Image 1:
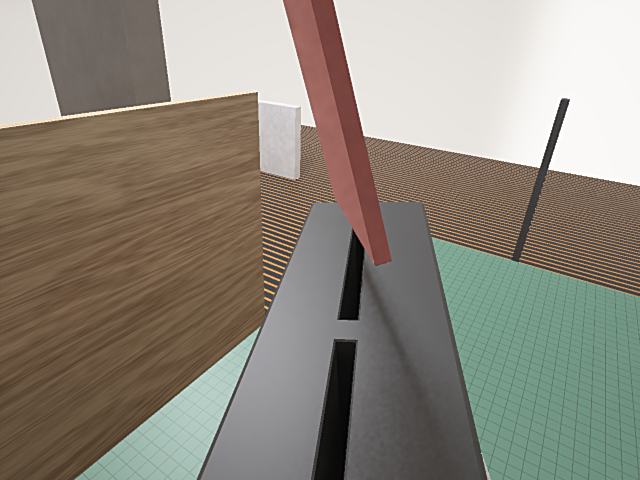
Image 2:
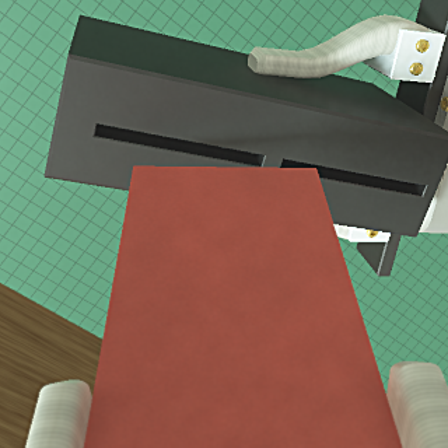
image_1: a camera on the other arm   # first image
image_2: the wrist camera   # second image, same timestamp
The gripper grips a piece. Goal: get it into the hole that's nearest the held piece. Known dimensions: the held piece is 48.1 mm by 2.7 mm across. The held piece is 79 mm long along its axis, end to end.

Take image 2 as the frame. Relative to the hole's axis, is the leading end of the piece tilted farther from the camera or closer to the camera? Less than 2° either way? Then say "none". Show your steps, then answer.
Leading end at (225, 170)
50 mm back along its center line: (235, 329)
If it were straight, that would be at (278, 289)
The difference has a component of 26.6 px farther from the camera
At about 4.34 px/mm, that's 26.6 / 4.34 = 6.1 mm
Its rear end leans asin(6.1 / 50) = 7° that way, so its leading end points closer to the camera
Final answer: closer

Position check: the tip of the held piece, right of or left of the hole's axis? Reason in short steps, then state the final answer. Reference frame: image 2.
Leading end at (225, 170), hole at (182, 146)
Gap along the axis ≈ 13.6 mm
Pushed straight in, it lands at (215, 150)
Its miss has a component of 29.7 px right
Scale that way ≈ 3.51 px/mm
Offset = 29.7 / 3.51 = 8.5 mm
Final answer: right

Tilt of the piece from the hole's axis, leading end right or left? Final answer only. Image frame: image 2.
right

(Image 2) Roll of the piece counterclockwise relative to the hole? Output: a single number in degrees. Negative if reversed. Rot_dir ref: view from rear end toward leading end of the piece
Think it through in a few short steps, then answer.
Across its leading end, its midline runs from (133, 169) to (315, 171)
Matched to the hole, that would run from (135, 150) to (310, 190)
So it's rolled about 15° counterclockwise
Final answer: 15

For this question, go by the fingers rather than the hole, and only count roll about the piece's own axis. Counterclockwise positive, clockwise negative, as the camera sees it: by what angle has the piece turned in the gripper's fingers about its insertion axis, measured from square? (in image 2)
-5°

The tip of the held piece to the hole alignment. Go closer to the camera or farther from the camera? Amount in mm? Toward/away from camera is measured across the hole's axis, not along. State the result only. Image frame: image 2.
4.9 mm closer
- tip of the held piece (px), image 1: (355, 221)
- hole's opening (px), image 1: (356, 255)
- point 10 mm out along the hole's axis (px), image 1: (355, 218)
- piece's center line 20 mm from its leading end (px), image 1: (331, 124)
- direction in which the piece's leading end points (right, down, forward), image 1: [0.26, 0.91, 0.32]
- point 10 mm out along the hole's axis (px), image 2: (187, 161)
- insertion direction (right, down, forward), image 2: [-0.17, -0.33, 0.93]
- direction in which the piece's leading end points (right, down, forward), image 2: [-0.02, -0.50, 0.87]
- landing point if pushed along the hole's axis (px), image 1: (356, 277)

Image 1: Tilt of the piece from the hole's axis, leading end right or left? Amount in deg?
12° right
